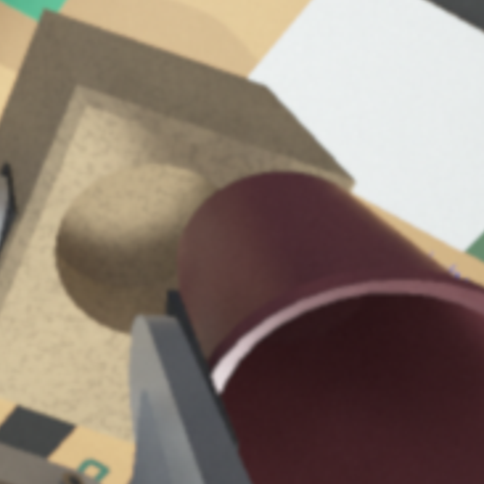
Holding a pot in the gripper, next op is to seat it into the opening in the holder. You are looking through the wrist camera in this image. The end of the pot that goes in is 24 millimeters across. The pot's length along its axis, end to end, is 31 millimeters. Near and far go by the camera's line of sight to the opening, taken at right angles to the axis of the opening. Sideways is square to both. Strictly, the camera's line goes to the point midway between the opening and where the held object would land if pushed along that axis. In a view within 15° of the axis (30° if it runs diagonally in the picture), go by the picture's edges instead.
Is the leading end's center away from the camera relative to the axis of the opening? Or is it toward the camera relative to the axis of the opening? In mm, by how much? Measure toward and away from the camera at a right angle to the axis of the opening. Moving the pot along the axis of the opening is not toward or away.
Toward, 1 mm

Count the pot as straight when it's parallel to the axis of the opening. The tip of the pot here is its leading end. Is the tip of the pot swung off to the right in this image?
Yes.

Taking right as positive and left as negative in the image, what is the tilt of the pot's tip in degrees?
2°

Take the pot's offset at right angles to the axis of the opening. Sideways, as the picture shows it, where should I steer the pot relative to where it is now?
Further left

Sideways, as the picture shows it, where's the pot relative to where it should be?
Too far right

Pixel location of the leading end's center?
(277, 260)

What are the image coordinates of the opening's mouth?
(149, 252)

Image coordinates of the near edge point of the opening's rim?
(107, 174)

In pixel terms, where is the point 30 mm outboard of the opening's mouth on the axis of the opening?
(211, 393)

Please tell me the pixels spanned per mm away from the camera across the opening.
6.7

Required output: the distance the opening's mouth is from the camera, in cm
15.6 cm

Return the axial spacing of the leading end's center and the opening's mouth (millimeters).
15 mm

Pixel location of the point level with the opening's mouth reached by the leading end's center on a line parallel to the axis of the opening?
(238, 200)

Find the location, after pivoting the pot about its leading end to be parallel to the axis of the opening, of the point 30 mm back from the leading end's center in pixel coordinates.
(389, 429)

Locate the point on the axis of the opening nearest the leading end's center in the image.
(177, 316)
